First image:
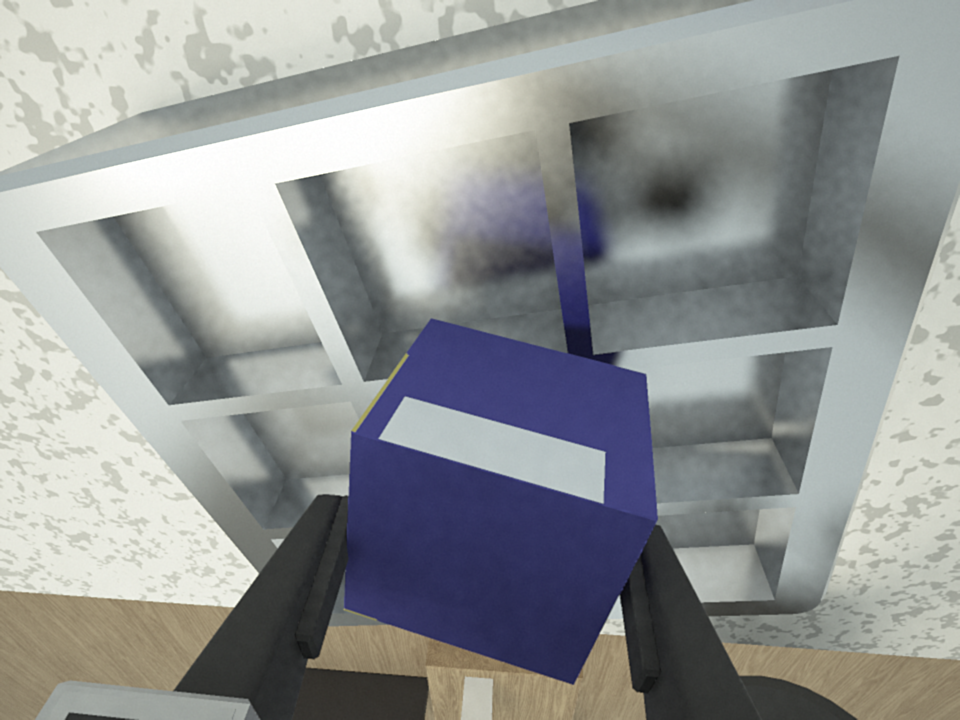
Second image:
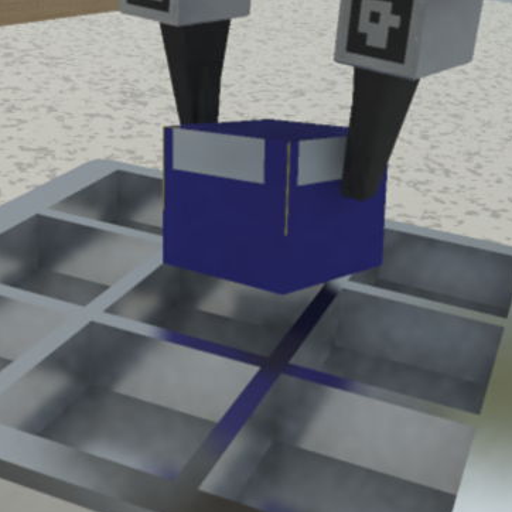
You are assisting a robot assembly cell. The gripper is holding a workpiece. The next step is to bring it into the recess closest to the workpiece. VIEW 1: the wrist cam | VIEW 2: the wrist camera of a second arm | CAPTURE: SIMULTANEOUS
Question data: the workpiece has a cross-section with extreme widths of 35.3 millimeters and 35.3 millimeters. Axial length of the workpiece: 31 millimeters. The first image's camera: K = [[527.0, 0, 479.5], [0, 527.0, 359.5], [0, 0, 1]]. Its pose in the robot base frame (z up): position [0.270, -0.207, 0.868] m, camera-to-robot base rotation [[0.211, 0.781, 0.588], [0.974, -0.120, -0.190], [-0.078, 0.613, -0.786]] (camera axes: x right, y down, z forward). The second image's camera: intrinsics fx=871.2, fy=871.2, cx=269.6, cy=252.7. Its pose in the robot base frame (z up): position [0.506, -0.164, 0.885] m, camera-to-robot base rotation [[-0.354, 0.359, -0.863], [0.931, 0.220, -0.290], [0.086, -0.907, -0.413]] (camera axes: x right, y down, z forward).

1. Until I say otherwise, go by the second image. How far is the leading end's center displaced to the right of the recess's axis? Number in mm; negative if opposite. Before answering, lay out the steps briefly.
Leading end at (273, 264), recess at (219, 296)
Gap along the axis ≈ 4.9 mm
Pushed straight in, it lands at (271, 283)
Its miss has a component of 50.3 px right
Scale that way ≈ 4.46 px/mm
Offset = 50.3 / 4.46 = 11.3 mm
So: 11.3
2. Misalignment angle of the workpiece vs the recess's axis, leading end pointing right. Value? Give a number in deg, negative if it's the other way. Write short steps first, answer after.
Leading end at (273, 264)
30 mm back along its center line: (277, 131)
If it were straight, that would be at (285, 137)
The difference has a component of 8.0 px left
At about 4.64 px/mm, that's 8.0 / 4.64 = 1.7 mm
Its rear end leans asin(1.7 / 30) = 3° that way, so its leading end points right
So: 3
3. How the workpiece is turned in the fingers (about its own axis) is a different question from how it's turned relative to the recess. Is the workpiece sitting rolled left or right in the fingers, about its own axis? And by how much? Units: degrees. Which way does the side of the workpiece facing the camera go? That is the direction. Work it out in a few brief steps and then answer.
Across its leading end, its midline runs from (217, 250) to (336, 279)
Square in the fingers, that would run from (211, 252) to (341, 277)
So it's rolled about 7° left
So: Left, 7°
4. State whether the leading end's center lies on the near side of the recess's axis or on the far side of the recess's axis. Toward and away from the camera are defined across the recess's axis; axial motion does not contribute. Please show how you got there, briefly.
The second image: leading end at (273, 264), recess at (219, 296)
The first image: leading end at (514, 429), recess at (488, 457)
Let g be the gap along the axis, d the offset away from the second image's camera, and s the offset to the right in the second image
s ≈ 11.3 mm
In the second image it looks 8.1 mm out along the axis: 0.89 g + 0.46 d - 0.02 s = 8.1
In the first image it looks -5.3 mm out along the axis: 0.75 g - 0.54 d - 0.38 s = -5.3
Solving: g = 4.9 mm, d = 8.6 mm
So: Far side
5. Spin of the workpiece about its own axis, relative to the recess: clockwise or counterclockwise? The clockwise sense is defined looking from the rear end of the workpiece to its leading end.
Clockwise
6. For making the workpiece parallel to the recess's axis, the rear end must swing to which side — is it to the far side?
No
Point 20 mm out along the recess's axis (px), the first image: (480, 546)
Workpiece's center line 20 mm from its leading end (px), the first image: (491, 512)
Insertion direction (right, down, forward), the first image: [0.08, -0.61, 0.79]
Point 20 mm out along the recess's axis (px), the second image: (225, 212)
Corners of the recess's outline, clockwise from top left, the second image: (102, 311), (181, 248), (325, 283), (268, 357)
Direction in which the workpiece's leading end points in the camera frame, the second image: [-0.03, 0.97, 0.24]
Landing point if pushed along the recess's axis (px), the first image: (515, 410)
